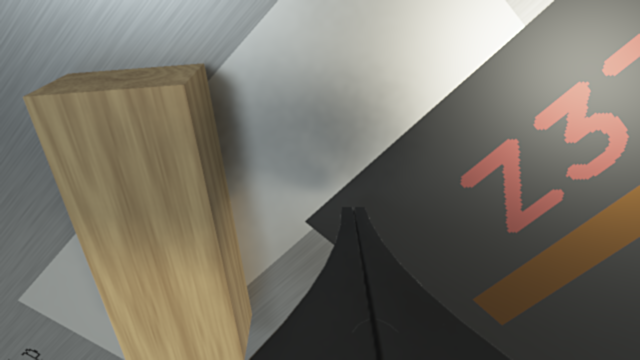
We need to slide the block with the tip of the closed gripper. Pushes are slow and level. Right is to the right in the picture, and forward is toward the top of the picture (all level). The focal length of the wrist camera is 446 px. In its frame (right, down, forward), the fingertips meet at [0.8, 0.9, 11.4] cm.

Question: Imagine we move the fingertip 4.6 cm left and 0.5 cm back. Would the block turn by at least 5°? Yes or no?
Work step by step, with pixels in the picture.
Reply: The push goes from [352, 214] to [174, 232].
In the picture, it goes mostly left.
The center of mass is at [163, 230]. Projected to the push's height, it's at [160, 235].
The push's line passes through the center of mass.
Pushing left, through the center of mass, slides it with almost no turn.
Answer: No
